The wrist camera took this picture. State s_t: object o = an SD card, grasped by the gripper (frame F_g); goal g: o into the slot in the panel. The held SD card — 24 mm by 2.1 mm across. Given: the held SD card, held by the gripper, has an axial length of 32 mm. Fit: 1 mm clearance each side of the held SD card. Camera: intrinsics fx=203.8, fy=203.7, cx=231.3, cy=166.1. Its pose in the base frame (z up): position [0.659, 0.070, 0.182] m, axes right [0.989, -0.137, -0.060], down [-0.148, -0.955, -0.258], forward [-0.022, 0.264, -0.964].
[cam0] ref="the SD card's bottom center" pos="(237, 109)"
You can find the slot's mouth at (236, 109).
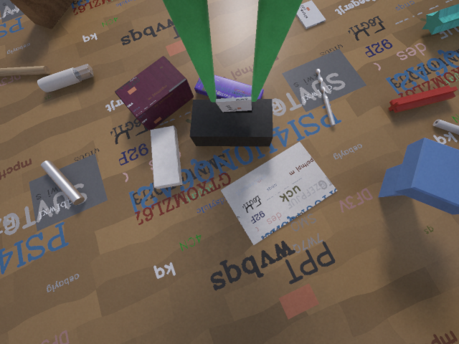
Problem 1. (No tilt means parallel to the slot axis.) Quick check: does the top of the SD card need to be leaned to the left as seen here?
No.
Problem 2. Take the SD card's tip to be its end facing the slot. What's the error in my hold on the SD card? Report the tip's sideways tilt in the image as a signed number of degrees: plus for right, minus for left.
4°
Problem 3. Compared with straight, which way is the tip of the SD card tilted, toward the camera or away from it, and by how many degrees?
Away from the camera, 18°
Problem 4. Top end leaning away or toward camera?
toward
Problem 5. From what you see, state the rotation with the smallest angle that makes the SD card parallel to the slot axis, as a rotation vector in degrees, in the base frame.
[-18, 5, 0]
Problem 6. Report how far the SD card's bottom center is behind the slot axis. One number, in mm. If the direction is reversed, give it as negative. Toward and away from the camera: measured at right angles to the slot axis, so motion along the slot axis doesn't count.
-5.1
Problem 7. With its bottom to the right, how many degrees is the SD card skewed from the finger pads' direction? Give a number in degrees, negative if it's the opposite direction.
5
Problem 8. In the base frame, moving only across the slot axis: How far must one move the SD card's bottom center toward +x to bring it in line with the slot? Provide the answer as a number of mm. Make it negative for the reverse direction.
0.2
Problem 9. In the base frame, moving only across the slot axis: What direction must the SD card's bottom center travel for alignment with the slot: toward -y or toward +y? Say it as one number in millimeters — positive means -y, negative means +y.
-5.1
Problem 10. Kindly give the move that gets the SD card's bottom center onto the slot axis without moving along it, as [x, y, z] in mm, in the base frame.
[0.2, 5.1, 0.0]
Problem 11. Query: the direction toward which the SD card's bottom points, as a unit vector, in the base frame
[0.09, 0.30, -0.95]
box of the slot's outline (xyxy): [221, 107, 251, 112]
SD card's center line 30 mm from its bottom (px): (233, 100)
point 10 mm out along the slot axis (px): (236, 103)
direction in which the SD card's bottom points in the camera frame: [0.10, -0.06, 0.99]
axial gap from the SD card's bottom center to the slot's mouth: 8.6 mm
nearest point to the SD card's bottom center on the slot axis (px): (236, 104)
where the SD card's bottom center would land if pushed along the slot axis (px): (237, 115)
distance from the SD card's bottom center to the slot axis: 5.1 mm
